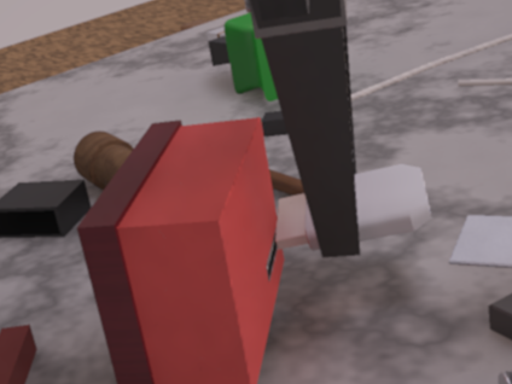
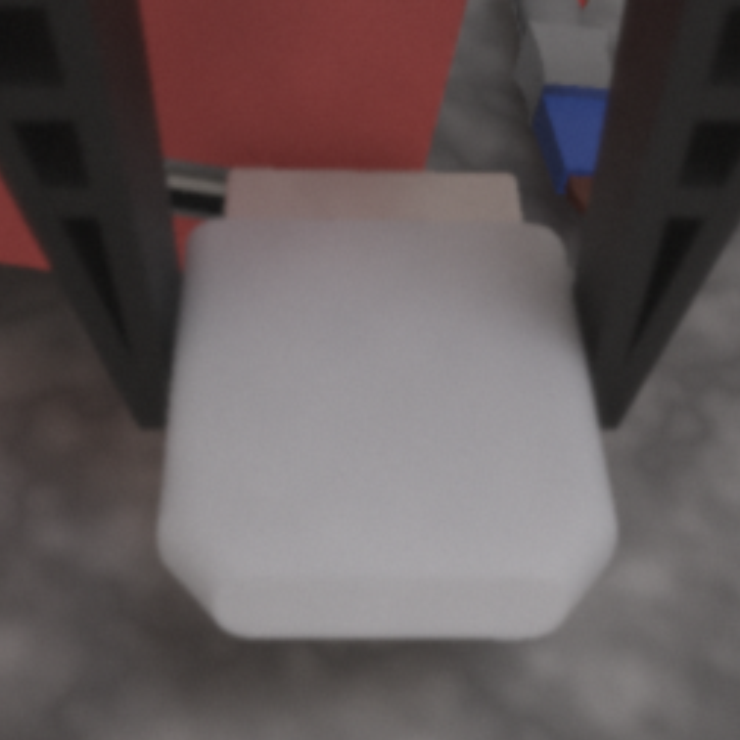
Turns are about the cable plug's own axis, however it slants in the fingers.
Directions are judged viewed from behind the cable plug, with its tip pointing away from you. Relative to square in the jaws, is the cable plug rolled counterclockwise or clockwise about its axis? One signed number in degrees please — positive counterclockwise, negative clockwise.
-2
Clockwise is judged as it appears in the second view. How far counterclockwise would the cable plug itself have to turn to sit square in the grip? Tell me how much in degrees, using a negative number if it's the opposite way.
2
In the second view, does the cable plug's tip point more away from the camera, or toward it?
away
